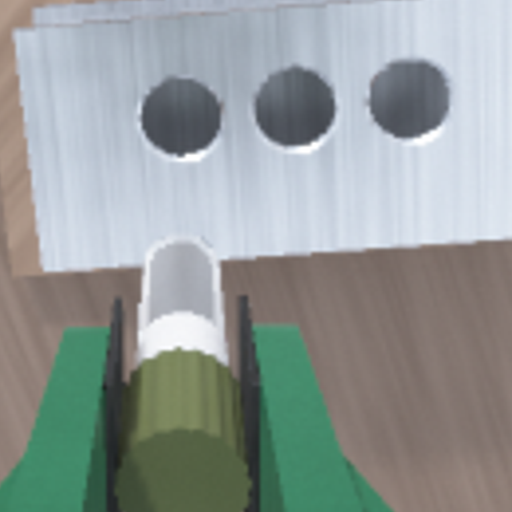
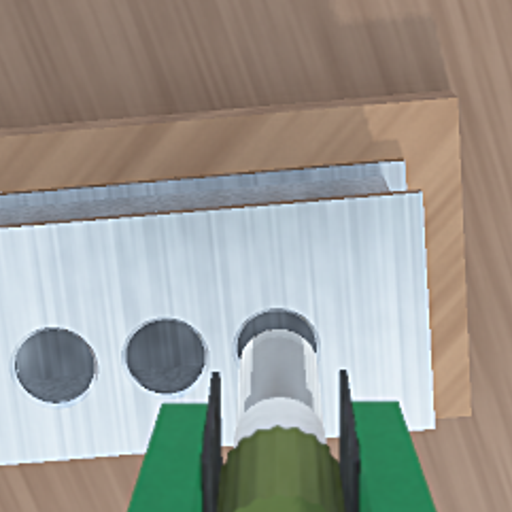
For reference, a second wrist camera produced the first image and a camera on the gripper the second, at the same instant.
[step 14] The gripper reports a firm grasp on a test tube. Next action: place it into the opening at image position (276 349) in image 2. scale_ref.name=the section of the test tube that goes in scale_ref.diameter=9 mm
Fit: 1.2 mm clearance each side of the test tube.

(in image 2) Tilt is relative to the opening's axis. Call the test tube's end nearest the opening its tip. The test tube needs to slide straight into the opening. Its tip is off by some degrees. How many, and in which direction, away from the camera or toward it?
2 degrees, away from the camera.

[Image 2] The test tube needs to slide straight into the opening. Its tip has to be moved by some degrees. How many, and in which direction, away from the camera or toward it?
2 degrees, toward the camera.

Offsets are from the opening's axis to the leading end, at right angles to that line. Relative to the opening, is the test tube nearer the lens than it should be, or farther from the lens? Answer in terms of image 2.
Nearer

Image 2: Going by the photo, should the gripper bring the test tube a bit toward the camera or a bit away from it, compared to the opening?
A bit away from the camera, 10.3 mm.

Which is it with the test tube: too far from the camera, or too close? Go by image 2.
Too close to the camera, 10.3 mm.
